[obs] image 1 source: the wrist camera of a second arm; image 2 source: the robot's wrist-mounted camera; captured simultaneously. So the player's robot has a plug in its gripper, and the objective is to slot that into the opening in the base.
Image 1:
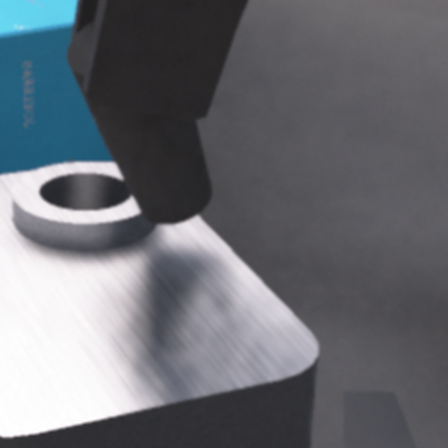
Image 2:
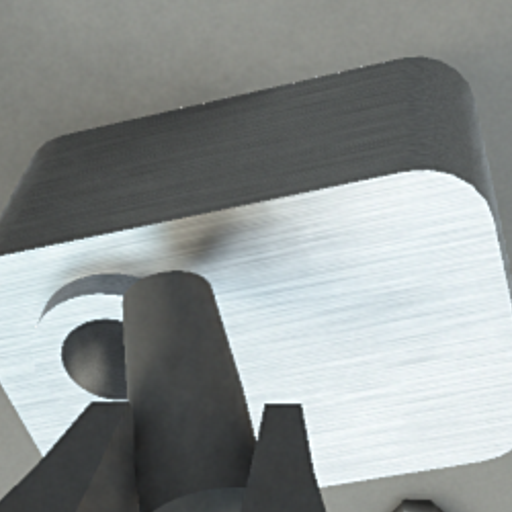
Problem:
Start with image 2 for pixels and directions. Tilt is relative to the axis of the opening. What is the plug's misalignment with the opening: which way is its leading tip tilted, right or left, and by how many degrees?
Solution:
Left, 21 degrees
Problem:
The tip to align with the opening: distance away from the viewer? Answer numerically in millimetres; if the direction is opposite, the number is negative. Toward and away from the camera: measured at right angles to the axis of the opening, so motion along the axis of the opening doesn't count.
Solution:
14.7
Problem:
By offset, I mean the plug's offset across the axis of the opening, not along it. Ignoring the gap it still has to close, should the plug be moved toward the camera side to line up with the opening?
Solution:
No
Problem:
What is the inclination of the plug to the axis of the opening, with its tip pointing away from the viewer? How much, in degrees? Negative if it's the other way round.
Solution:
-13
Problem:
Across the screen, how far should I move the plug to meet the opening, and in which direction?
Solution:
4.2 mm to the left
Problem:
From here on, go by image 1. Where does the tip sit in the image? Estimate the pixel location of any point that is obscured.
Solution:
(175, 197)
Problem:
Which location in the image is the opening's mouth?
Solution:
(85, 191)
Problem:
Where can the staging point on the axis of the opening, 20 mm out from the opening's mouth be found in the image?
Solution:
(85, 67)
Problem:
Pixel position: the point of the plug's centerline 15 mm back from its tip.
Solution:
(147, 123)
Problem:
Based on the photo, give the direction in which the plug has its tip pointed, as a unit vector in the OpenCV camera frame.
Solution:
[0.20, 0.70, 0.69]
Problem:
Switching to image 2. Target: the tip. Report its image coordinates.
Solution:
(167, 298)
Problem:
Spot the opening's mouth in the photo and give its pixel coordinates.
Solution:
(114, 361)
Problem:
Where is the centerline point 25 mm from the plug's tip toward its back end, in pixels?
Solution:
(200, 479)
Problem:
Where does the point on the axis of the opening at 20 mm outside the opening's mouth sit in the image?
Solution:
(78, 470)
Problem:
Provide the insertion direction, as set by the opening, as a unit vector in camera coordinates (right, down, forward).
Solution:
[0.03, -0.57, 0.82]
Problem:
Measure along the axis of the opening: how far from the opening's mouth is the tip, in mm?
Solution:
2.5 mm
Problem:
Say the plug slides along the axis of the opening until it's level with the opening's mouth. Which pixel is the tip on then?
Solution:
(171, 286)
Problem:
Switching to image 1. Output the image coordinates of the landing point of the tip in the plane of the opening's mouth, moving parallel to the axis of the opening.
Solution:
(175, 213)
